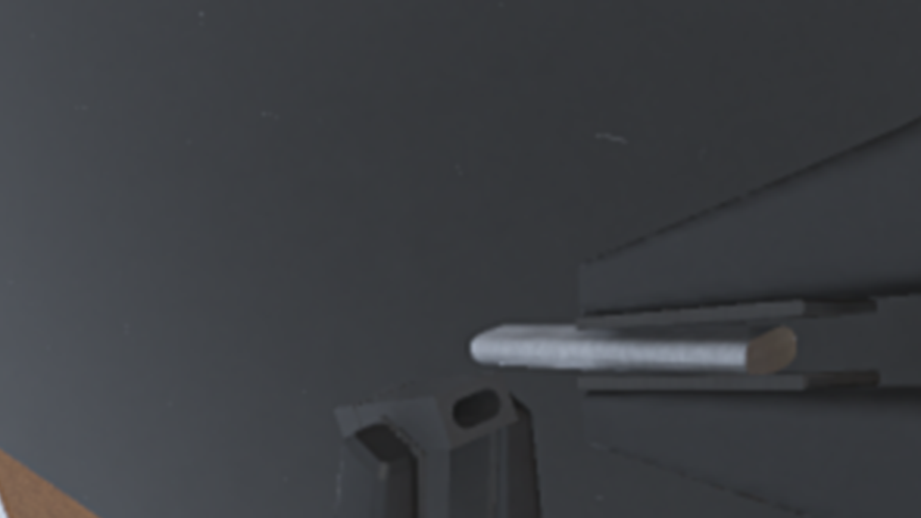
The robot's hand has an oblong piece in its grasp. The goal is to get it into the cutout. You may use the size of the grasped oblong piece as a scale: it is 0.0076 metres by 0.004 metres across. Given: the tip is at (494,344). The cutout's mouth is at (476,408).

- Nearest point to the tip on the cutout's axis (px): (480,408)
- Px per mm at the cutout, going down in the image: 7.4

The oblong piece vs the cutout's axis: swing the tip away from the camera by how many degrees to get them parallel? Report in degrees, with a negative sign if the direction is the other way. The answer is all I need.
1

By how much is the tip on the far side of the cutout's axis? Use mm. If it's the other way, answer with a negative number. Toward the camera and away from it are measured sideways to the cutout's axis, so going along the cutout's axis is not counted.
4

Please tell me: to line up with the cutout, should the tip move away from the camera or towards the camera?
Towards
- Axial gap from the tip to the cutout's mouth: 1 mm
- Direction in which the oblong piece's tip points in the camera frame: [-0.33, 0.00, 0.94]

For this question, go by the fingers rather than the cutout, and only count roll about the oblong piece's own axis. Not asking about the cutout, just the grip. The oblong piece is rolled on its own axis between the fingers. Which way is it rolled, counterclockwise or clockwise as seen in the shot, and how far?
Counterclockwise, 17°

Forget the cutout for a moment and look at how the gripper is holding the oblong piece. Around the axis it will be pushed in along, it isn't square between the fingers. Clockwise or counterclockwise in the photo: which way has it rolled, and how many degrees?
counterclockwise, 17 degrees
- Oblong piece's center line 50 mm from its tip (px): (743,351)

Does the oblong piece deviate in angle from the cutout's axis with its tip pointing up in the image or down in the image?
Up

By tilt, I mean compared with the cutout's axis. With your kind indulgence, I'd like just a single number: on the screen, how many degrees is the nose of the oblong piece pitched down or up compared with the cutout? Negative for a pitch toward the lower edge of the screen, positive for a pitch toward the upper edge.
+6°

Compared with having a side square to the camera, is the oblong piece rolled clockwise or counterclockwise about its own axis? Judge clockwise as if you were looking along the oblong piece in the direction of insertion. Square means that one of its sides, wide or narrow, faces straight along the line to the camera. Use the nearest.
Counterclockwise
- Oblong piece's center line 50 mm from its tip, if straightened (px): (732,298)
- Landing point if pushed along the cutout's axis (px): (491,345)
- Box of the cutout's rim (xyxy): [452, 388, 500, 428]
